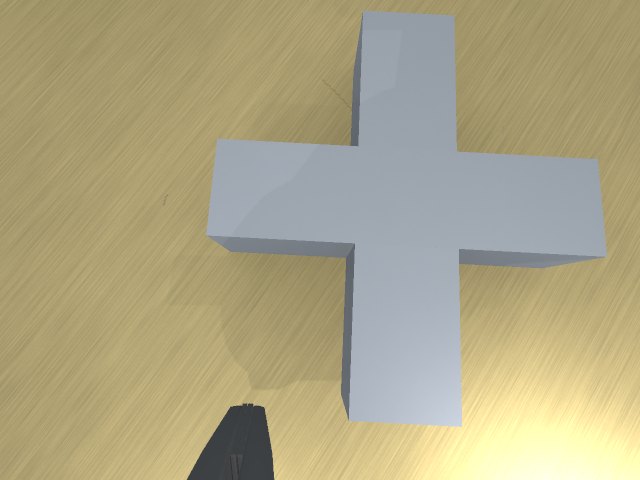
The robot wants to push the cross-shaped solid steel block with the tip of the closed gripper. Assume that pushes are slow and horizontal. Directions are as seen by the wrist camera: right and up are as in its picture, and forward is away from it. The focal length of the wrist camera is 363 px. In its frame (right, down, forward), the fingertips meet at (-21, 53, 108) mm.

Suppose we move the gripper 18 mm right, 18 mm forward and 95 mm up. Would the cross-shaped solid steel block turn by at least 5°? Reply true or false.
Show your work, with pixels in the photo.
The push goes from (249, 417) to (311, 116).
In the photo, it goes mostly up.
The center of mass is at (395, 210).
The push's line passes left of the center of mass.
Pushing up, left of the center of mass, turns it clockwise.
Answer: true
